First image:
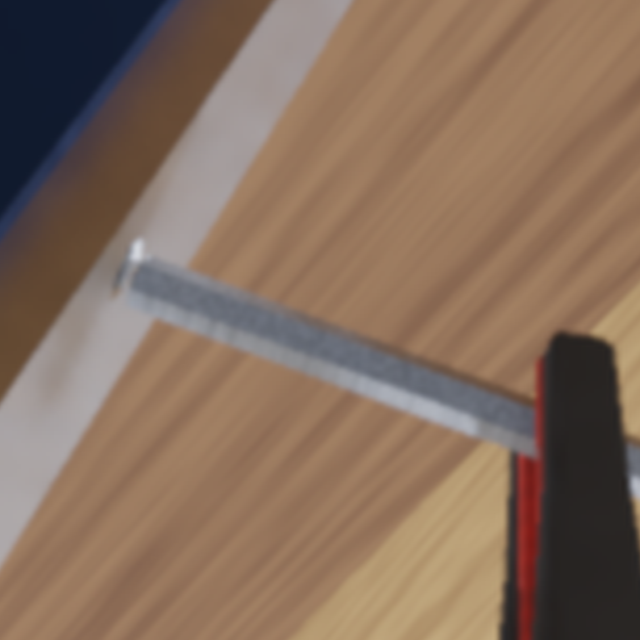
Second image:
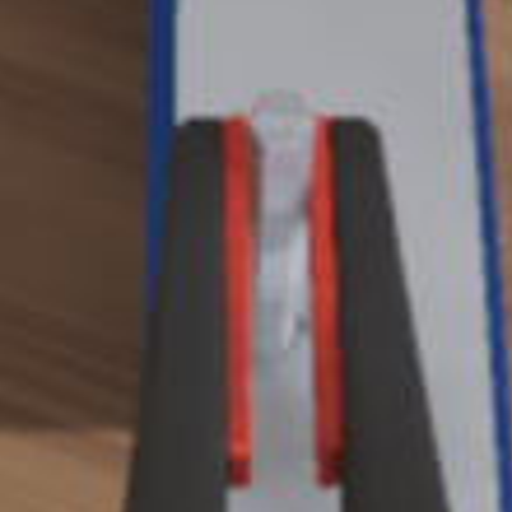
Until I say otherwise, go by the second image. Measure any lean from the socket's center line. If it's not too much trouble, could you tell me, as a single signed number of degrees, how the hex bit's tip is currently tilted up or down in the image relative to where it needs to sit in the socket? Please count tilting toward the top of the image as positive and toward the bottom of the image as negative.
-2.0°
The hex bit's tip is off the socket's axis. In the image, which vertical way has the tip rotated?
Down
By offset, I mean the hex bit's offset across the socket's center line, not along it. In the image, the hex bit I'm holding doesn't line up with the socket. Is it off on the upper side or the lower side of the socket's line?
lower
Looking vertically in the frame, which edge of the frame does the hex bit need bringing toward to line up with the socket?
The top edge
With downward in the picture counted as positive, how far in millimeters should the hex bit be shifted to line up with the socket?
-1.0 mm
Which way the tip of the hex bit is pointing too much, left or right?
It points too much to the right.
